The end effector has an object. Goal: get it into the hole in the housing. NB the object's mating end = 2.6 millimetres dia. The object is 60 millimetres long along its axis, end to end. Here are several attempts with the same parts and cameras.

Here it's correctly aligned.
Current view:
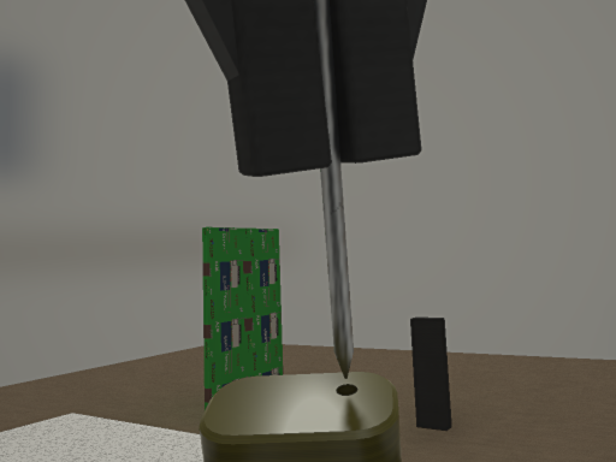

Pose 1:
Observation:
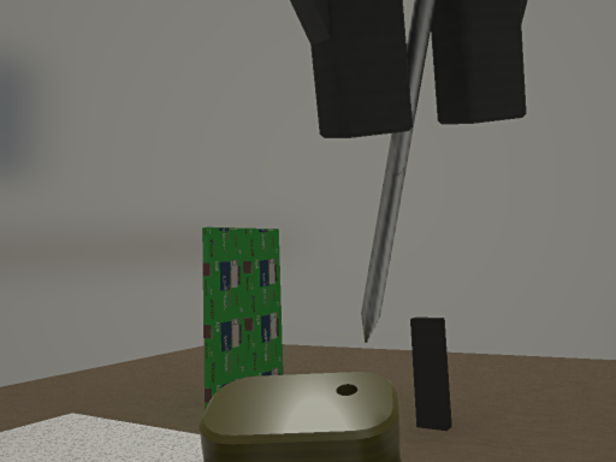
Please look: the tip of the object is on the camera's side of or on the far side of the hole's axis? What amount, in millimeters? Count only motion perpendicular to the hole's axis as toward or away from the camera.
1.4 mm to the far side

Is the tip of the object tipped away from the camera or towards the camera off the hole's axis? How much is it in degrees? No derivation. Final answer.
2° towards

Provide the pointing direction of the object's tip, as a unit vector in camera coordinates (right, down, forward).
[-0.16, 0.98, 0.14]

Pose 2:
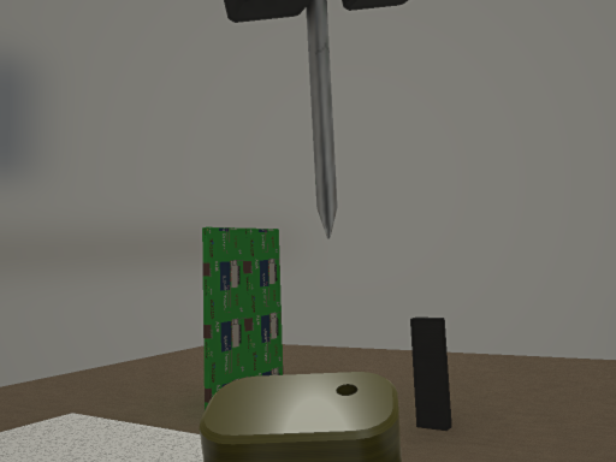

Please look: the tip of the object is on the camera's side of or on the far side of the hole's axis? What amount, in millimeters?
0.1 mm to the camera's side

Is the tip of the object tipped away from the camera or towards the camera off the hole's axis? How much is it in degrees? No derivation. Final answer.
6° towards

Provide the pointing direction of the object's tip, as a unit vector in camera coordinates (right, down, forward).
[0.05, 1.00, 0.08]

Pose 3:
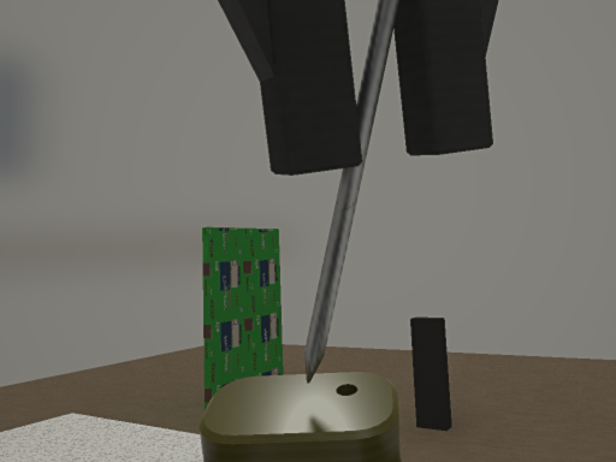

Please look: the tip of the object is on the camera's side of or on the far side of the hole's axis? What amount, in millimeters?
1.8 mm to the camera's side

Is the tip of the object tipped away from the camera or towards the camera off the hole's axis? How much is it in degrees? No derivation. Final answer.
6° towards

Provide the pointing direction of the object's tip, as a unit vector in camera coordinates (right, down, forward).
[-0.21, 0.98, 0.06]

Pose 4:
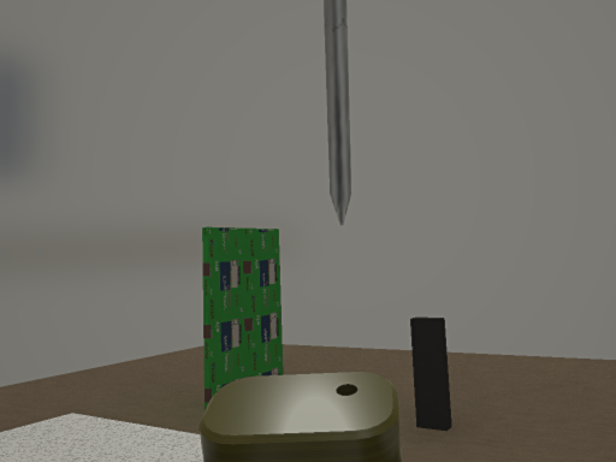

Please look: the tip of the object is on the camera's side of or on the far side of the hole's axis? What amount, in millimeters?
2.6 mm to the camera's side

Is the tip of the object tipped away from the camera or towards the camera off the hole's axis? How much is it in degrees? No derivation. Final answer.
2° away

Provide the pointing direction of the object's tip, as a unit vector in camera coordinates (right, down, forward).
[0.02, 0.98, 0.22]
